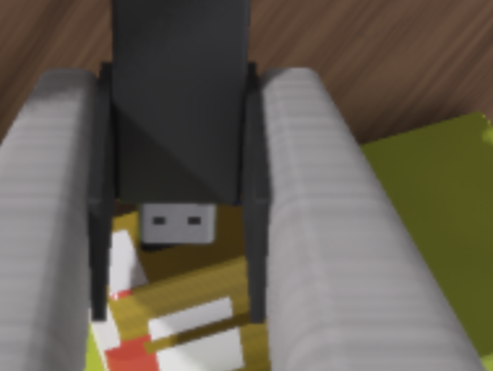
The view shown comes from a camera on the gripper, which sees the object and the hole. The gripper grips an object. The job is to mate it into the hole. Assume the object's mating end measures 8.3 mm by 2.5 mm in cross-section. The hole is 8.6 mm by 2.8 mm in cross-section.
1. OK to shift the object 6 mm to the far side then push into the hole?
Not yet. Swing the object's tail end 9 degrees left, pivoting on its tip. Twist it 16 degrees counterclockwise, as seen from its tail end. Then make that move, and slide it straight in.
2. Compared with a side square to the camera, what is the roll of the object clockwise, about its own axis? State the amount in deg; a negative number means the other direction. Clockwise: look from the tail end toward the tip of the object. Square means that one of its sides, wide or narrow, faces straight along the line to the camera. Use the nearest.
-1
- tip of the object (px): (176, 237)
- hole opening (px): (176, 237)
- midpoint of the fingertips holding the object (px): (178, 118)
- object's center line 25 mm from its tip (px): (179, 36)
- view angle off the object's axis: 50 degrees
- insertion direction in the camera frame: [0.16, 0.76, 0.63]
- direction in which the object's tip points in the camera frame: [0.02, 0.79, 0.62]
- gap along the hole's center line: 5 mm
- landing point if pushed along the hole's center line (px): (182, 274)
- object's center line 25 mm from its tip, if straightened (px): (141, 43)
